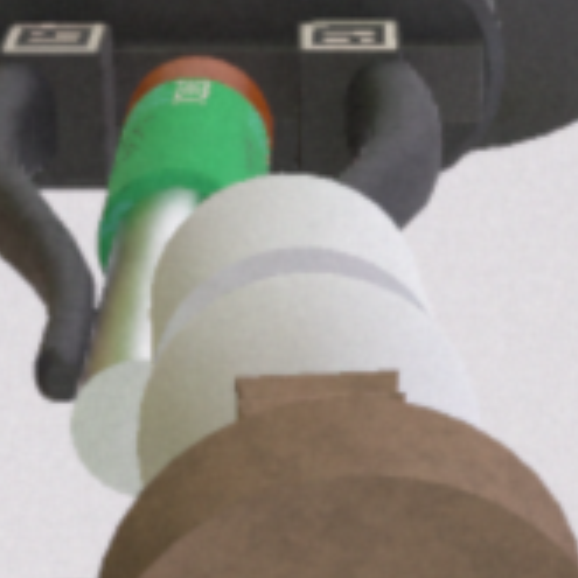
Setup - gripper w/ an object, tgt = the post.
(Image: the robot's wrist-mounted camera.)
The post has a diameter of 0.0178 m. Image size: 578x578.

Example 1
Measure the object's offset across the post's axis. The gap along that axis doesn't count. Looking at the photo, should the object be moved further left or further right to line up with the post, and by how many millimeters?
Further left, 14 mm

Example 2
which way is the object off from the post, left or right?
right

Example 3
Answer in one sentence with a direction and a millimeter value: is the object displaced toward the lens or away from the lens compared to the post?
It is displaced 19 mm toward the lens.

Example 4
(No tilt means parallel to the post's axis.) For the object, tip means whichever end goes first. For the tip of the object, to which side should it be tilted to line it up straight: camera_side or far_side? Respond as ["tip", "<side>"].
["tip", "camera_side"]

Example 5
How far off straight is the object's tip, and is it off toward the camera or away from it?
2.3°, away from the camera

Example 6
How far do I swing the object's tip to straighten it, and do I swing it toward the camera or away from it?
2.3°, toward the camera

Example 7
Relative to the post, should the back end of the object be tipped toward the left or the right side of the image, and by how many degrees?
Toward the left side, 4.4 degrees
